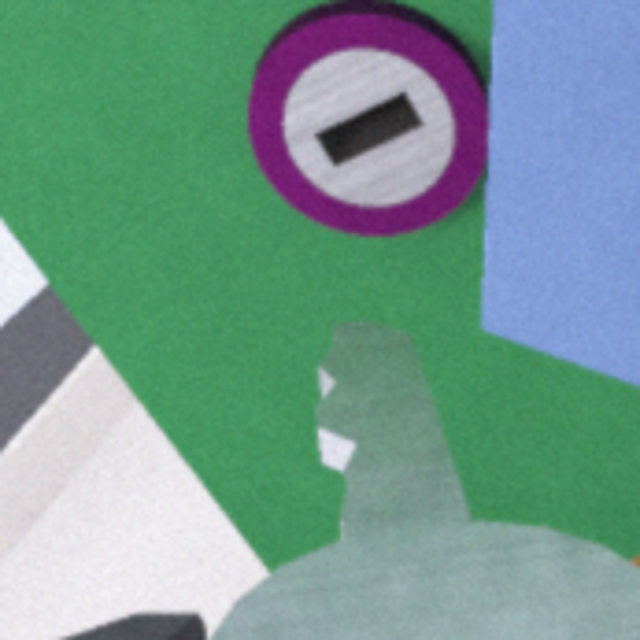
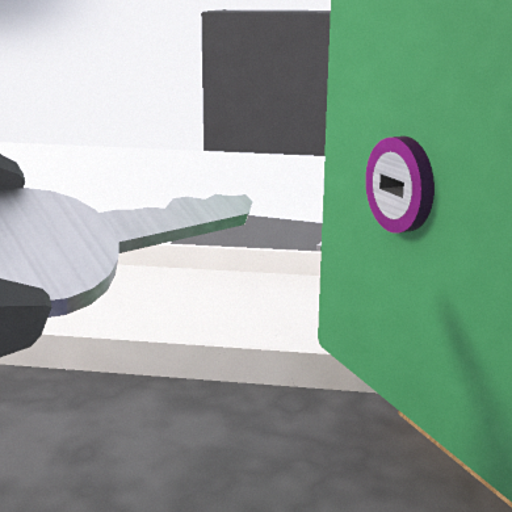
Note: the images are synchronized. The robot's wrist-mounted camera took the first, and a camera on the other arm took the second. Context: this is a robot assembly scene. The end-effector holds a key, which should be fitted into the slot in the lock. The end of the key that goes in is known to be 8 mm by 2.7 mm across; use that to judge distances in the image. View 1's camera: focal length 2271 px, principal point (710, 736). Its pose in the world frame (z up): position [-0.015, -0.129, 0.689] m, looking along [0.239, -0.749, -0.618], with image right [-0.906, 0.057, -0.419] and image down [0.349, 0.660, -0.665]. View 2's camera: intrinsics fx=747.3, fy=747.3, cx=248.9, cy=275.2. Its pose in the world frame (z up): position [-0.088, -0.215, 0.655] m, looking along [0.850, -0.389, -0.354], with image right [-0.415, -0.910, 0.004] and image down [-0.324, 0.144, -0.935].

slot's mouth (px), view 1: (369, 129)
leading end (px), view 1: (351, 339)
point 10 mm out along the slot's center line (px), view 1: (362, 187)
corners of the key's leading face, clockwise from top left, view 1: (332, 324), (366, 320), (369, 353), (336, 358)
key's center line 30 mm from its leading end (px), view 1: (413, 557)
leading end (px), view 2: (247, 203)
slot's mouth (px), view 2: (391, 185)
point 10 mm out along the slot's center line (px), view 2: (350, 190)
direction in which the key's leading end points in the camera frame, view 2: [0.80, -0.22, 0.55]
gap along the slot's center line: 33 mm
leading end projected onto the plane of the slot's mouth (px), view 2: (393, 186)
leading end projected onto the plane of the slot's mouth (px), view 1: (376, 126)
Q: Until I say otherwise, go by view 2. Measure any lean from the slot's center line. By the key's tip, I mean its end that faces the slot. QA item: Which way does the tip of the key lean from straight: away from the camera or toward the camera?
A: The tip leans 11° away from the camera.
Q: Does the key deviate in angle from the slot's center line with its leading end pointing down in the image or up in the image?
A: up
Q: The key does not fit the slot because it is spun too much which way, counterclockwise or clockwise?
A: clockwise
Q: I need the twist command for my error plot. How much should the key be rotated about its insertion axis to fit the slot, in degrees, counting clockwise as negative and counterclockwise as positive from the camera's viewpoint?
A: 25°
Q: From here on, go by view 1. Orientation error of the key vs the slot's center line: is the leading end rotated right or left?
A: left
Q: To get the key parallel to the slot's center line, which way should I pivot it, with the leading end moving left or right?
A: right
